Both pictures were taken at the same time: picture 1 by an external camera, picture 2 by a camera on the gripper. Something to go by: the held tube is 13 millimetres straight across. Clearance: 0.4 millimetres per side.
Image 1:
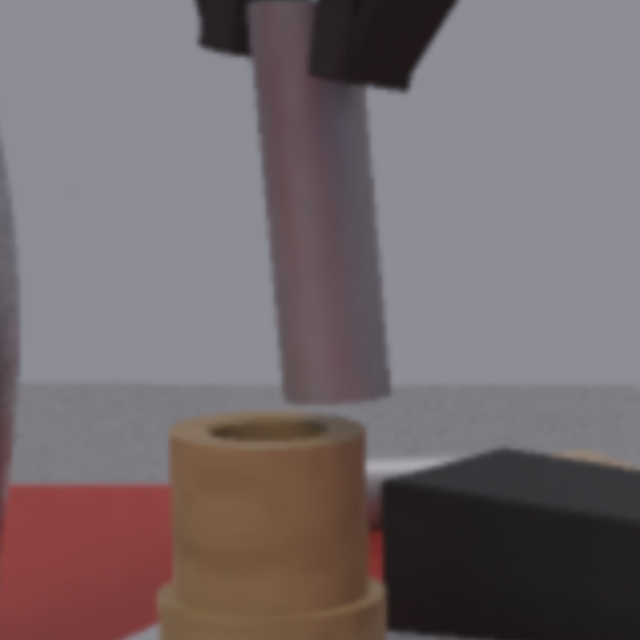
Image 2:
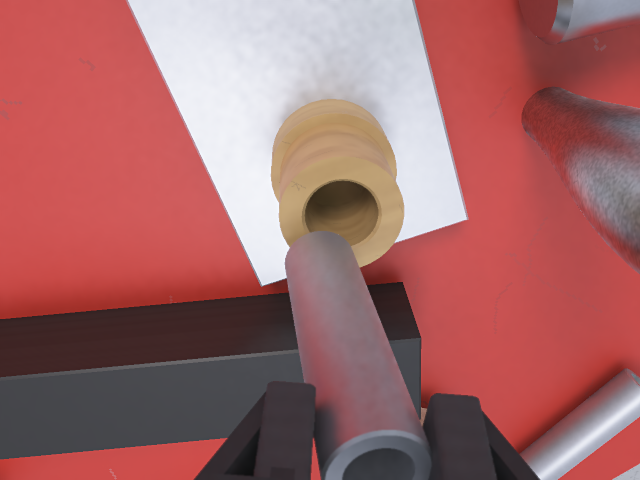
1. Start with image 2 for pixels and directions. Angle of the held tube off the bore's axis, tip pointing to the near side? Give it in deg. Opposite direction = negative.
+1
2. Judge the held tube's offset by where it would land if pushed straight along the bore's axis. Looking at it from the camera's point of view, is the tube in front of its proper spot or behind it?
behind
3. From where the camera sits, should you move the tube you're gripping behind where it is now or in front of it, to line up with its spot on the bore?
In front
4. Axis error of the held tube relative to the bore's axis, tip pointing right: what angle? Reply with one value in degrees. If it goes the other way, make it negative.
-5
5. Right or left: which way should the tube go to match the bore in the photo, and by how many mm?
Right, 5.3 mm
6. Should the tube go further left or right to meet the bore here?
right
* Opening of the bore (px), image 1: x=267, y=429
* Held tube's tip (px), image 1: x=337, y=397
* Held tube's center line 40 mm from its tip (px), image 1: x=308, y=66
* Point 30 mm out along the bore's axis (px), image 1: x=260, y=182
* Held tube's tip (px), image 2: x=319, y=262
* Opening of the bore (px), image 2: x=341, y=216
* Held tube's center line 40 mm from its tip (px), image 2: x=364, y=422
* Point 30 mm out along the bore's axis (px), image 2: x=359, y=309
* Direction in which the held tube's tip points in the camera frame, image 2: [-0.14, -0.46, 0.88]
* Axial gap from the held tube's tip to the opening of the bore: 3.5 mm
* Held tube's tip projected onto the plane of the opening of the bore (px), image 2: x=318, y=253
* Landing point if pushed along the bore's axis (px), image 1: x=338, y=425
